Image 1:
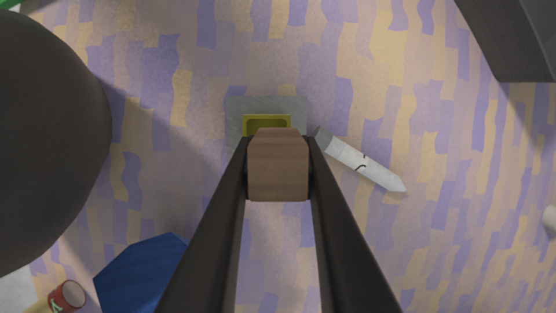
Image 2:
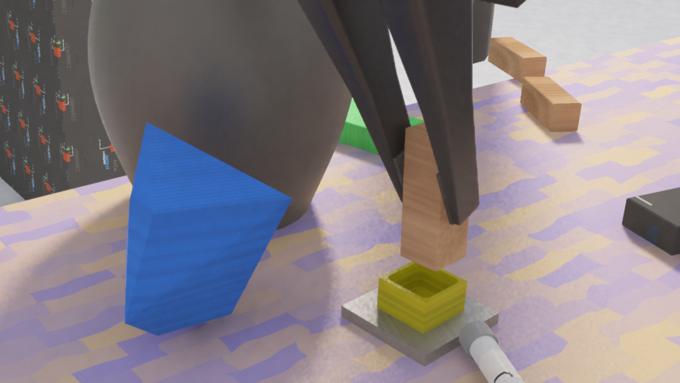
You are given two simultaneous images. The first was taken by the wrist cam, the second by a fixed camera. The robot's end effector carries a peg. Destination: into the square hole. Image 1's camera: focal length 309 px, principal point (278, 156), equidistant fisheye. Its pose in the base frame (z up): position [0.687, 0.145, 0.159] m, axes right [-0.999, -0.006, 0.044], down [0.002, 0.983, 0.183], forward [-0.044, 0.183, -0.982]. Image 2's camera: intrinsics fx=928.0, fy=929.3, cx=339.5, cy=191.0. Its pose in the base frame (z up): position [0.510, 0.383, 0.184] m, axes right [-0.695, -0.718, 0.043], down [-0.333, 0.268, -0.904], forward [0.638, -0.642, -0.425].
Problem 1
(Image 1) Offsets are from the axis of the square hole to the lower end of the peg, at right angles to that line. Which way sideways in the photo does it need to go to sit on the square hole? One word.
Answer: left
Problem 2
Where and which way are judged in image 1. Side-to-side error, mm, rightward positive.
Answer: 4.7 mm
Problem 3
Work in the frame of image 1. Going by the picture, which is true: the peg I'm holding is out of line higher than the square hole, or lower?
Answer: lower
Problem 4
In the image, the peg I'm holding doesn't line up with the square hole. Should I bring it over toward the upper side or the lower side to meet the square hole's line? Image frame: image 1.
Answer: upper
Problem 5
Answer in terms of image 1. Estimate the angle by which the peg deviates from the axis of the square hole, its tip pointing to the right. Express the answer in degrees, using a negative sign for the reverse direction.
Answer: 3
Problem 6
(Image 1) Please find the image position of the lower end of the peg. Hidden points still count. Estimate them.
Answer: (278, 147)
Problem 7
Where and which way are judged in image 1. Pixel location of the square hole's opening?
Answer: (266, 139)
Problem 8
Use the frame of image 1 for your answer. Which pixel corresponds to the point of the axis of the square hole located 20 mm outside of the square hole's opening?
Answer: (266, 146)
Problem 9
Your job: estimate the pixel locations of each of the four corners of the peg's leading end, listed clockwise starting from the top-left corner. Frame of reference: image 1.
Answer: (258, 127), (297, 127), (297, 166), (258, 166)
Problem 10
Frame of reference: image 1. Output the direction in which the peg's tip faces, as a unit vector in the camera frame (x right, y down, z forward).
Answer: [0.00, -0.19, 0.98]
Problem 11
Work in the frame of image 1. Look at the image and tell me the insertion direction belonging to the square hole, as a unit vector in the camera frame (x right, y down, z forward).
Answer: [-0.04, -0.18, 0.98]
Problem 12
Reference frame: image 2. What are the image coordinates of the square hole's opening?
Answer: (423, 279)
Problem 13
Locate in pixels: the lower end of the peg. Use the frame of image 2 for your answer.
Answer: (433, 255)
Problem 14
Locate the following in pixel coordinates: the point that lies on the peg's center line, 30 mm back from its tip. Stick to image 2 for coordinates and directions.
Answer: (437, 173)
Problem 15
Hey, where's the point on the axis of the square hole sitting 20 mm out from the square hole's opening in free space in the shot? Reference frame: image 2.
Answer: (427, 228)
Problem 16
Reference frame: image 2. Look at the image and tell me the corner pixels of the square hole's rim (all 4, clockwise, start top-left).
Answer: (385, 277), (420, 260), (461, 280), (425, 299)
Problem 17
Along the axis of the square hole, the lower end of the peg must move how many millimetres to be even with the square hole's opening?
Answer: 12.1 mm
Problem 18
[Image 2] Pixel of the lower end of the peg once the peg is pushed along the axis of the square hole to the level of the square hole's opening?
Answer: (430, 286)
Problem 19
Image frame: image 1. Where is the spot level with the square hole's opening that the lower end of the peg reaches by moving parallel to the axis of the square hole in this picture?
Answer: (276, 143)
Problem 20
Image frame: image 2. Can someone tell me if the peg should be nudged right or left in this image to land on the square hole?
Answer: It should be nudged left.
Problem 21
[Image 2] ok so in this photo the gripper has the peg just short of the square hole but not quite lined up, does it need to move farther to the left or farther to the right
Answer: farther to the left
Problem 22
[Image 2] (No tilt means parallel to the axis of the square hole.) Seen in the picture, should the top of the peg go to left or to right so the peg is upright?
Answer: right
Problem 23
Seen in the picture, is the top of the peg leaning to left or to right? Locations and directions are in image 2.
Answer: left
